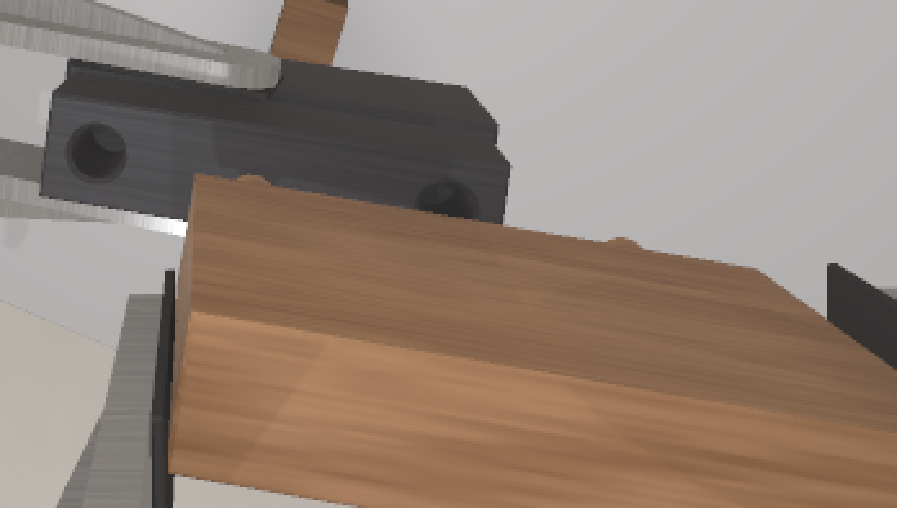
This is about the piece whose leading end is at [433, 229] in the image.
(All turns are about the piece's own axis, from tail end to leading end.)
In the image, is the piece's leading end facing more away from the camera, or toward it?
away

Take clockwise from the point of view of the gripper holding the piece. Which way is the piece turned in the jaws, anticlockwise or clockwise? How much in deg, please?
clockwise, 10°

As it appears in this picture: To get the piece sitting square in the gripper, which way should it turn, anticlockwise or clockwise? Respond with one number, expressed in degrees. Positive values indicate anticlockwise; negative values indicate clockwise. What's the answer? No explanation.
10

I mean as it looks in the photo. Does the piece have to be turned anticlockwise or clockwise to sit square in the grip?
anticlockwise

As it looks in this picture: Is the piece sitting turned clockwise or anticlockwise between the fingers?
clockwise
